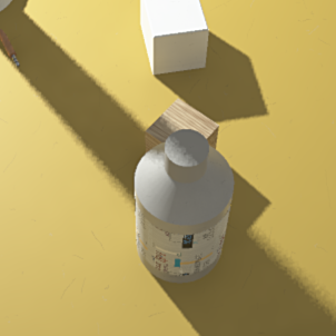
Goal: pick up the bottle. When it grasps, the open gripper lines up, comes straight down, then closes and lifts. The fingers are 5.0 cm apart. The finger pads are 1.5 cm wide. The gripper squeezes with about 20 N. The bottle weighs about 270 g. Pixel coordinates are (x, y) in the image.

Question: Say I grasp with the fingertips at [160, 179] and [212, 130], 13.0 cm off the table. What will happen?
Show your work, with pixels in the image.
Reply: Way in: clear.
The fingers overlap it by 0.8 cm from their tips.
Width at the pads: 2.7 cm
Once gripped, the pads press on it head-on.
Weight: about 270 g
Center of mass: [182, 208], 0.1 cm horizontally from the middle of where it's gripped
The pads can hold that.
Answer: It's held firmly, and lifts cleanly.
